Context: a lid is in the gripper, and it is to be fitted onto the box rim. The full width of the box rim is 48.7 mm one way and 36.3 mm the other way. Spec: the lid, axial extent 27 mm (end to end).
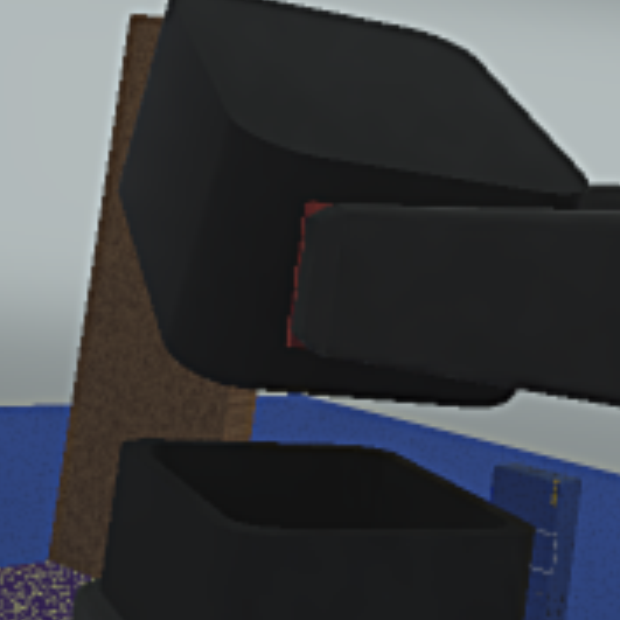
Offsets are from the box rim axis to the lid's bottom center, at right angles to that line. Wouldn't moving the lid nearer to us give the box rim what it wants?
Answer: Yes

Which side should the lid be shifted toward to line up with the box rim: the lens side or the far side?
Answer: the lens side

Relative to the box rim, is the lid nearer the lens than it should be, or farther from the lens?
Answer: Farther

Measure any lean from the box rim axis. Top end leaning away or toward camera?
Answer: toward

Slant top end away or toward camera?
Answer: away

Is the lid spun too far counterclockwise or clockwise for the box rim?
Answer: Clockwise

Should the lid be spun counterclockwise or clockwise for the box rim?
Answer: Counterclockwise

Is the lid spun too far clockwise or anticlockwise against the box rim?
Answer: clockwise

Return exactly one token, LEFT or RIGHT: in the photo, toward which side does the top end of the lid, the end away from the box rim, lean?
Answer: RIGHT

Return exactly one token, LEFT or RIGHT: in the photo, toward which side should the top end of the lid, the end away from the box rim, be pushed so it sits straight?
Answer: LEFT

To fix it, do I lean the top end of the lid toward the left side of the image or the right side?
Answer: Left side

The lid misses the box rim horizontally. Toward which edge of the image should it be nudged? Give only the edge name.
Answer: right

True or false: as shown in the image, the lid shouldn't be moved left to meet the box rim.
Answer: True

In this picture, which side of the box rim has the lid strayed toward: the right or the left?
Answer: It has strayed toward the left.
